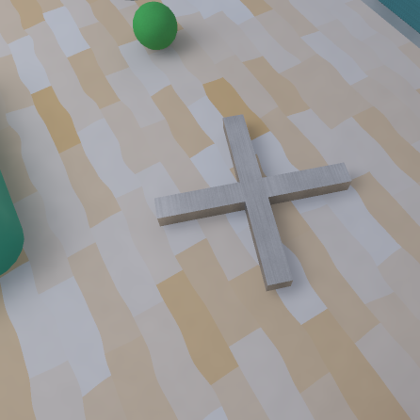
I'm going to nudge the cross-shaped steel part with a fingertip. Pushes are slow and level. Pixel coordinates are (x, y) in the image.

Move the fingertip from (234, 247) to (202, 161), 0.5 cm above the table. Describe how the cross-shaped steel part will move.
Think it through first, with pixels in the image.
In the image, it goes mostly up.
The center of mass is at (253, 193).
The push's line passes left of the center of mass.
Pushing up, left of the center of mass, turns it clockwise.
Answer: It slides, and turns clockwise by about 35° (seen from above).
